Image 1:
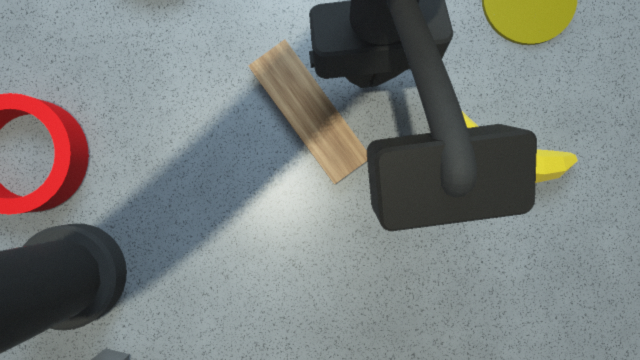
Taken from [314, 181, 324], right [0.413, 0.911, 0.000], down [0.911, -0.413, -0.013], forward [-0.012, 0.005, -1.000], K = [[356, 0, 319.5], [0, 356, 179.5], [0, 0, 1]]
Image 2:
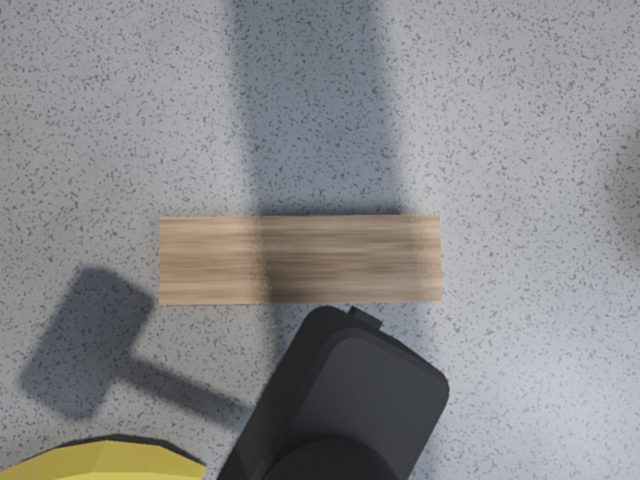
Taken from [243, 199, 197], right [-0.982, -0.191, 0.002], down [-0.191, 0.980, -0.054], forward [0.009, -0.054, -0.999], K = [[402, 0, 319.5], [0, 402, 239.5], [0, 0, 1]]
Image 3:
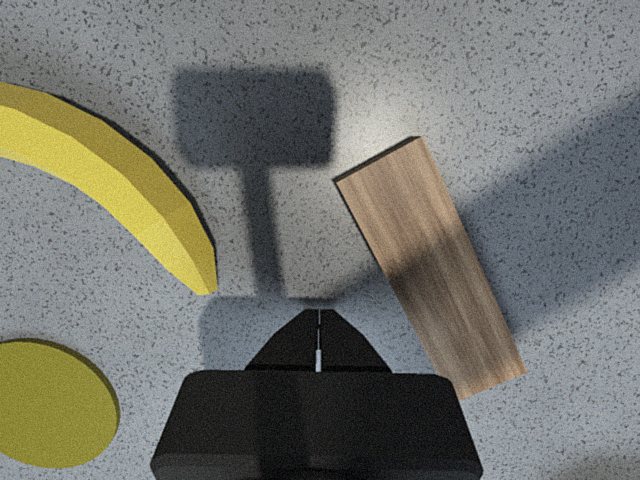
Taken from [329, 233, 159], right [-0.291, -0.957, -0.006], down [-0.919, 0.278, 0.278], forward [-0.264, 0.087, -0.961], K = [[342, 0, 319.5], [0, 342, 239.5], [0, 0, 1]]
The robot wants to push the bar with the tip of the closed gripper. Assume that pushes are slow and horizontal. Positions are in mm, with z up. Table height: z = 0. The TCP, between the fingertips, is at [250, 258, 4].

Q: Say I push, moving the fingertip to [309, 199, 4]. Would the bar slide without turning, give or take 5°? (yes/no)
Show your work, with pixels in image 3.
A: The push goes from [319, 312] to [409, 163].
In image 3, it goes mostly up.
The center of mass is at [435, 279].
The push's line passes left of the center of mass.
Pushing up, left of the center of mass, turns it clockwise.
Answer: no
